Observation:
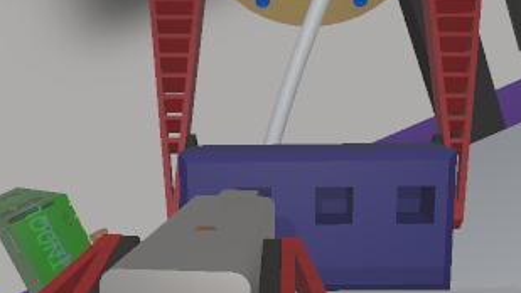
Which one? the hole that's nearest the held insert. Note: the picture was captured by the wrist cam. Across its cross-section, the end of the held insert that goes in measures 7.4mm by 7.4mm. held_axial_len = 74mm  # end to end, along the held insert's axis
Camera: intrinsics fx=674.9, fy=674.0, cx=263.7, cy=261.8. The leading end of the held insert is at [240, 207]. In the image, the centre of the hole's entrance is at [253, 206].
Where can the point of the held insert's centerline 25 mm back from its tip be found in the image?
[227, 228]
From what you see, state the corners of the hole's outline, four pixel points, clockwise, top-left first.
[233, 188], [271, 187], [272, 224], [234, 225]
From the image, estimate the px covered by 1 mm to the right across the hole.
4.5
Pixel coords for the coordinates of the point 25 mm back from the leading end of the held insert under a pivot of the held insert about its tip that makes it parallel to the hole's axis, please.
[230, 228]
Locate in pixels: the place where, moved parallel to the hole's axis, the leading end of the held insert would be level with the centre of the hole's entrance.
[243, 201]
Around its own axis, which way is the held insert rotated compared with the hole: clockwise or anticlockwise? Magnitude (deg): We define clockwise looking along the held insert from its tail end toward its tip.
2 degrees clockwise
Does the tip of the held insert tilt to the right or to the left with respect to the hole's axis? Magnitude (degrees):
1 degree right
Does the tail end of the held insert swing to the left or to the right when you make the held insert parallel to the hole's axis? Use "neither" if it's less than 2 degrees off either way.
neither
